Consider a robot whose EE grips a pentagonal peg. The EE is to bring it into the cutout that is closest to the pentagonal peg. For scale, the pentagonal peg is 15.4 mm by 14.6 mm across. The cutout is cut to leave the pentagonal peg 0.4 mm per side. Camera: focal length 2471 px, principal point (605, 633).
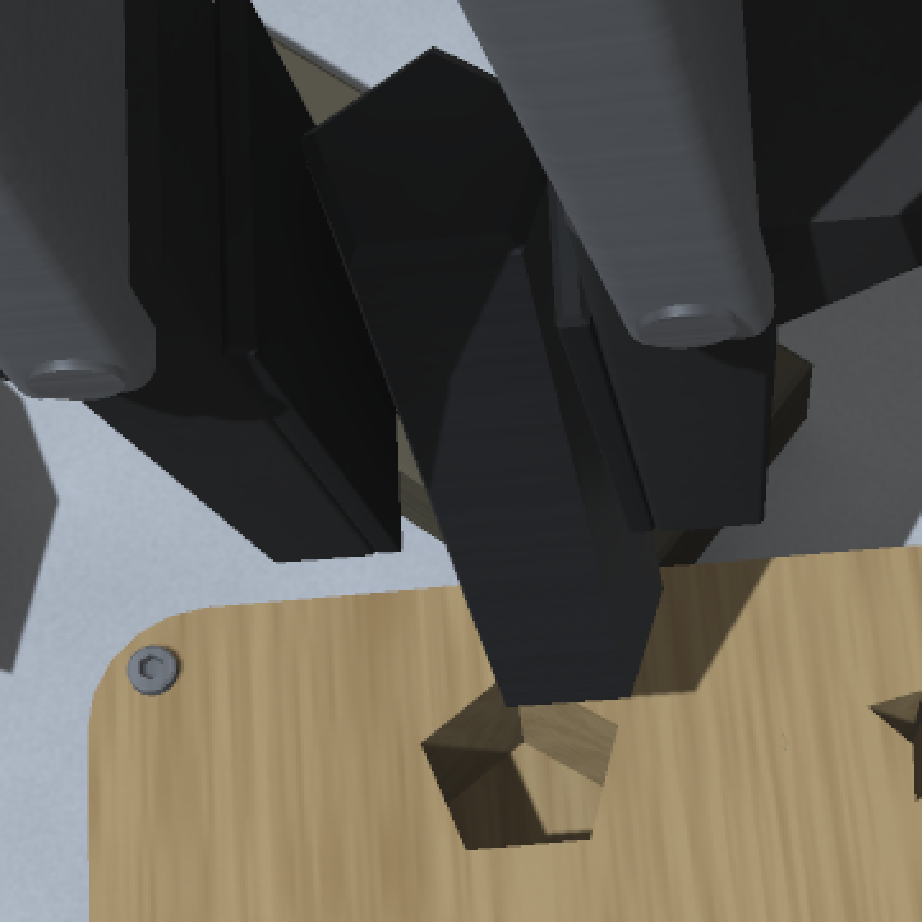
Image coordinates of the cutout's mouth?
(521, 764)
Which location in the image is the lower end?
(567, 630)
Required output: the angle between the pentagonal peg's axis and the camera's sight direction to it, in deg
26°
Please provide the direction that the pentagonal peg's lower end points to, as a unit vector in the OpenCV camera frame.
[0.11, 0.42, 0.90]
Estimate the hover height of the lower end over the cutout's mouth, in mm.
13.4 mm
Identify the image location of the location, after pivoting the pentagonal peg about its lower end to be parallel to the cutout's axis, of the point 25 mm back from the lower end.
(556, 486)
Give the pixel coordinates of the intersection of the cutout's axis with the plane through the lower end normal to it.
(513, 704)
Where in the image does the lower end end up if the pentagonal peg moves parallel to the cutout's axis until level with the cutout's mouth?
(572, 694)
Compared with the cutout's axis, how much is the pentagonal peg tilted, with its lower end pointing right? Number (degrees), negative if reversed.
5
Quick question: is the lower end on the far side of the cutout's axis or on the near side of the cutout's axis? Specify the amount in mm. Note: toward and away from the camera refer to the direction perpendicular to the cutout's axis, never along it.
far side, 5.7 mm
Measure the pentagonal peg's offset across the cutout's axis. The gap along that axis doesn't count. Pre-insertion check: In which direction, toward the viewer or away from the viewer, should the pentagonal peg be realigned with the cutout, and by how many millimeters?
Toward the viewer, 5.7 mm
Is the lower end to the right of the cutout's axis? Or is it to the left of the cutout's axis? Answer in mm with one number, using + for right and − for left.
4.7
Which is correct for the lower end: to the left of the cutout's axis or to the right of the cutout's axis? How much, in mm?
right, 4.7 mm
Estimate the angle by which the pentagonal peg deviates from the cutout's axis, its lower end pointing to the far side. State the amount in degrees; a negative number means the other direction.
-3
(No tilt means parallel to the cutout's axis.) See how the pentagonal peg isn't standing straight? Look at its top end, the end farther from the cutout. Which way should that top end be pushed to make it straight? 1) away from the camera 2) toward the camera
2
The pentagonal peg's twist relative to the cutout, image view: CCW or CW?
CW
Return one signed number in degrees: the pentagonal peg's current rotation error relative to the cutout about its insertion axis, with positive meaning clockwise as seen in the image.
3
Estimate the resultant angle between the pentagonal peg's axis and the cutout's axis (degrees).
6°
